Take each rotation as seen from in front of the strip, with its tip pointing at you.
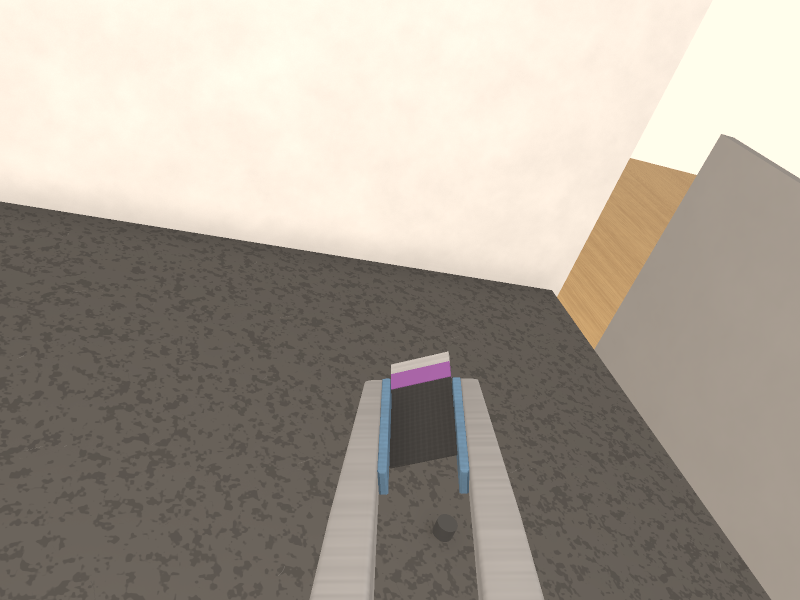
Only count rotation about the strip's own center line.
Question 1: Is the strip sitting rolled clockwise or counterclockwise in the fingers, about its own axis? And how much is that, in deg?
clockwise, 15°
